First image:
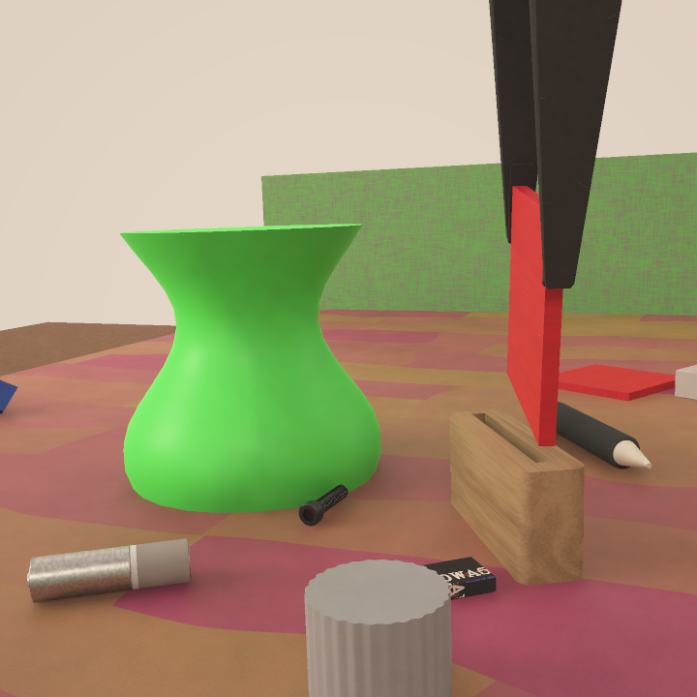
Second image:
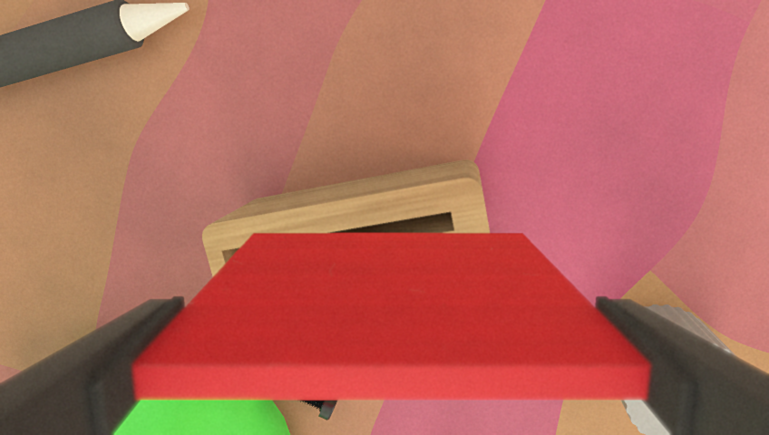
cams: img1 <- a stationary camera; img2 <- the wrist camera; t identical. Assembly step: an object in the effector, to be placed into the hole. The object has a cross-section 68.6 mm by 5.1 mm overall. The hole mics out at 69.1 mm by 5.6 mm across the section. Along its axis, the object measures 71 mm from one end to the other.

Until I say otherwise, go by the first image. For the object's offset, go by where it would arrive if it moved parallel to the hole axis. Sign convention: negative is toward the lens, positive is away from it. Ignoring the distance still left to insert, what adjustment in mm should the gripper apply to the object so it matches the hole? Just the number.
17
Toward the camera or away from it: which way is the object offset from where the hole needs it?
Toward
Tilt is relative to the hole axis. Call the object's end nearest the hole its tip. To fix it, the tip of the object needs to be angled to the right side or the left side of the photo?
It needs to be angled to the right side.
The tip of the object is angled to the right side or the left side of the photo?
It is angled to the left side.
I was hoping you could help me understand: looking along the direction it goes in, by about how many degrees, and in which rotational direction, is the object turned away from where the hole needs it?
12° clockwise
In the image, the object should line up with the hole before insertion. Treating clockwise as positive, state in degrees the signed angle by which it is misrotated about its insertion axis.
+12°
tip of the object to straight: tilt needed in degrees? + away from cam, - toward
-8°
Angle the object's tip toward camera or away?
toward
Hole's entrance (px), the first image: (507, 435)
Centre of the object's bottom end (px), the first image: (528, 405)
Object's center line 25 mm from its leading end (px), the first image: (531, 336)
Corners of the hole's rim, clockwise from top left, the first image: (471, 414), (484, 413), (552, 461), (535, 462)
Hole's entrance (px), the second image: (334, 241)
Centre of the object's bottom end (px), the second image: (388, 242)
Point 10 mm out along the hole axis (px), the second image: (325, 251)
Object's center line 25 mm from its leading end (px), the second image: (388, 273)
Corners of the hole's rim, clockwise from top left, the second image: (221, 250), (451, 211), (454, 230), (226, 268)
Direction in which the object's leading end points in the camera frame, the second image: [0.00, -0.22, 0.98]
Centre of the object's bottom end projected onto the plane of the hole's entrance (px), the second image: (395, 227)
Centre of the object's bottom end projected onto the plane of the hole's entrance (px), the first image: (528, 448)
